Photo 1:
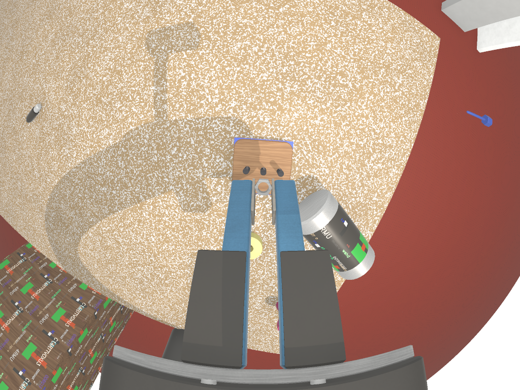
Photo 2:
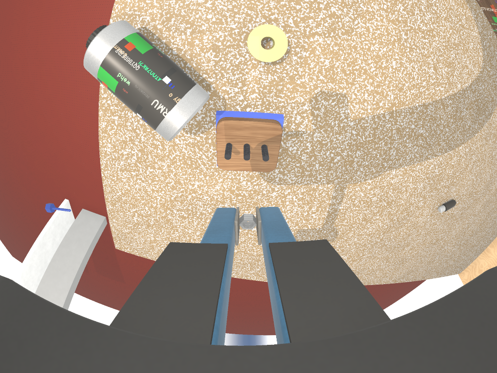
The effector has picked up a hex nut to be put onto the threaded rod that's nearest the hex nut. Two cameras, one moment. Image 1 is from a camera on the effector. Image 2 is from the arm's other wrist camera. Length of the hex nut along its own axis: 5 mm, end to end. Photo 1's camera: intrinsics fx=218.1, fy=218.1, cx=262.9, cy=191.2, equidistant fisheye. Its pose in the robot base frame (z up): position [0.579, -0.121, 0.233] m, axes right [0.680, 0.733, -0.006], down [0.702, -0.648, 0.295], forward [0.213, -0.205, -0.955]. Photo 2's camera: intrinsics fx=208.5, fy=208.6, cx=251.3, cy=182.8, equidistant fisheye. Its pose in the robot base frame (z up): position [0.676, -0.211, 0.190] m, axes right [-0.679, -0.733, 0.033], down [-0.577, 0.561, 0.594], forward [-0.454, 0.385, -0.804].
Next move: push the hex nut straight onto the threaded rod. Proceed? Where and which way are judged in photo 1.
Yes. It's lined up and straight, so slide it straight on.
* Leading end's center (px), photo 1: [263, 186]
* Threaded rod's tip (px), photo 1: [263, 172]
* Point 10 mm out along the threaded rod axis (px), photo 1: [263, 173]
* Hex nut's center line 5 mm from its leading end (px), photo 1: [263, 187]
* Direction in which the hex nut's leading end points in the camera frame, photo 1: [0.00, -0.21, 0.98]
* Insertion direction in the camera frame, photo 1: [0.00, -0.21, 0.98]
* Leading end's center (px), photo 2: [247, 218]
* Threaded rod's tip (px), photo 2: [246, 157]
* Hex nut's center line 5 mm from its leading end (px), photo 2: [248, 224]
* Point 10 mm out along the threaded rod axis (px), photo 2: [247, 164]
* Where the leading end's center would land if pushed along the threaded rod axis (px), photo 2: [246, 157]
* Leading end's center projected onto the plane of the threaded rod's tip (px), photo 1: [263, 172]

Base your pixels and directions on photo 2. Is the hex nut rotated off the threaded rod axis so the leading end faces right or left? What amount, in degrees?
Unclear from this view: probably between 9° left and 26° right. I'd look again from closer, or from another side.
